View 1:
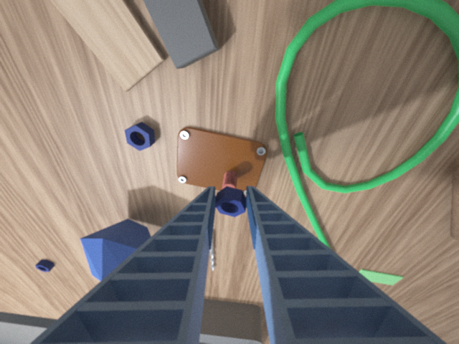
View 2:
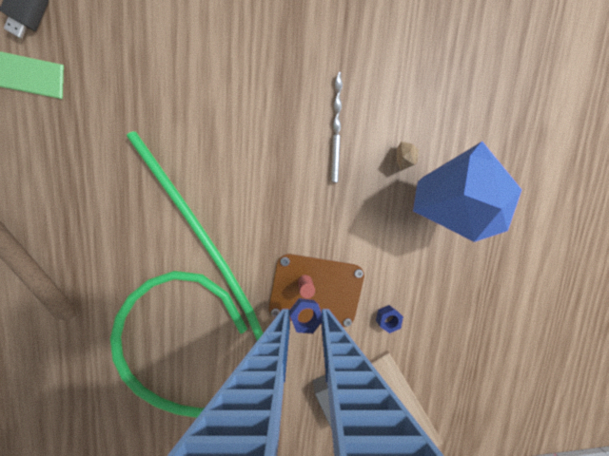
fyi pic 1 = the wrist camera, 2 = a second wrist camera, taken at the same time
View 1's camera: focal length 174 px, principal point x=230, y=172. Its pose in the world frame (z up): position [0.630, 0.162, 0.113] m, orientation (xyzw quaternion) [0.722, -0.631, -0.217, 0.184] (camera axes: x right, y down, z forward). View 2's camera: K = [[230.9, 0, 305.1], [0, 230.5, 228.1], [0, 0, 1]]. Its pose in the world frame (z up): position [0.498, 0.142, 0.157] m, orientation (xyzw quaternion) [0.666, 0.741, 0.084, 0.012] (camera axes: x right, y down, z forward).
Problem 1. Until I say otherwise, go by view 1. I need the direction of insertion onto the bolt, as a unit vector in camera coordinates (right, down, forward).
[0.08, -0.54, 0.84]
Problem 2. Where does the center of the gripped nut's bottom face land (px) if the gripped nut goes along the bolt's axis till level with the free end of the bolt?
x=233, y=181
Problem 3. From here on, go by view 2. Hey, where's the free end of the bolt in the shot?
x=307, y=291
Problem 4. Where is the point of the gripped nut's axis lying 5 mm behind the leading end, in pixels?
x=305, y=315
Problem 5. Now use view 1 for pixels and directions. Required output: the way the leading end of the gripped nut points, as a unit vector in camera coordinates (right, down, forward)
[0.19, -0.69, 0.70]
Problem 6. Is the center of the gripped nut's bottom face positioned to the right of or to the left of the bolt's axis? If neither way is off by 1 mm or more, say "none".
right
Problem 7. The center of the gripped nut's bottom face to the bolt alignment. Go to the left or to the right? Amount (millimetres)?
left, 3 mm
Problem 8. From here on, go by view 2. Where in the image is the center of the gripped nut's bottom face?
x=304, y=313
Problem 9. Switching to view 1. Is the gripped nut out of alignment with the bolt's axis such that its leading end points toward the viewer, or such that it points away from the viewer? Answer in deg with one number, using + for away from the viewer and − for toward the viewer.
-12
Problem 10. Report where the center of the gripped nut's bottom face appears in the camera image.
x=232, y=196
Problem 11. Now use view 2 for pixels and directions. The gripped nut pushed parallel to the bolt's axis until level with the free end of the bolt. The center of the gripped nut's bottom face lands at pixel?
x=302, y=301
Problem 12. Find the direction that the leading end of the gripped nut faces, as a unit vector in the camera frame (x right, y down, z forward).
[-0.20, 0.06, 0.98]
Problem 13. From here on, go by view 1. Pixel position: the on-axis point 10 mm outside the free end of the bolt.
x=227, y=199
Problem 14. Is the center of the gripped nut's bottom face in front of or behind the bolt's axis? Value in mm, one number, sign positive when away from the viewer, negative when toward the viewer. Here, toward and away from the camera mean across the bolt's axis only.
-7
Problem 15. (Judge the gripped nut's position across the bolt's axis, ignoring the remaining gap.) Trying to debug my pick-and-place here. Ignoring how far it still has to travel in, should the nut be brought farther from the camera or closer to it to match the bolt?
Farther
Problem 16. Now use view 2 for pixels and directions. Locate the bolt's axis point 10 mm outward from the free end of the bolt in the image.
x=309, y=298
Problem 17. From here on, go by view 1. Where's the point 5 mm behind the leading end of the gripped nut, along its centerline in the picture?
x=230, y=202
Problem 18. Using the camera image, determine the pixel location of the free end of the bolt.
x=228, y=189
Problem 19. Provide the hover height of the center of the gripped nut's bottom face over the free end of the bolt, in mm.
14 mm
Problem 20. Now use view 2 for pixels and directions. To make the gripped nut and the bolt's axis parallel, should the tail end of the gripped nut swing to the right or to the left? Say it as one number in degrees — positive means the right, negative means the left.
-8
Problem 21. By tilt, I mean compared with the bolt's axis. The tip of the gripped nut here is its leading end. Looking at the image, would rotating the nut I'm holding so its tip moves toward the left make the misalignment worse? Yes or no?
Yes
